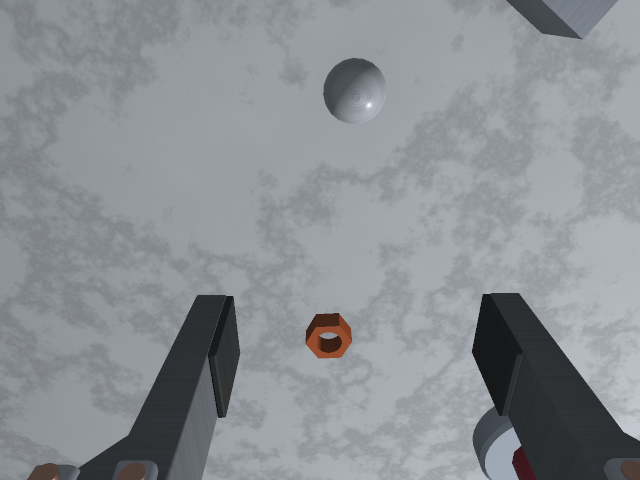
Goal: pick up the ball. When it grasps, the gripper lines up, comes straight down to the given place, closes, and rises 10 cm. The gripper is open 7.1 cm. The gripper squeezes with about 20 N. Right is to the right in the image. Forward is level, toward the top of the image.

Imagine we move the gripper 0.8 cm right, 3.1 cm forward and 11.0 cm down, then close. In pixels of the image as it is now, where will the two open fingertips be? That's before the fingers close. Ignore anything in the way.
(286, 129) and (434, 128)

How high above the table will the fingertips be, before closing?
1.9 cm

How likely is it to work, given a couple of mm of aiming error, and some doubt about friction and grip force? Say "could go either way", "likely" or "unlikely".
could go either way

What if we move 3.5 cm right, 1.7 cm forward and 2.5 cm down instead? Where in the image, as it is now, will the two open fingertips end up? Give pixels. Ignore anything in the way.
(351, 234) and (567, 233)
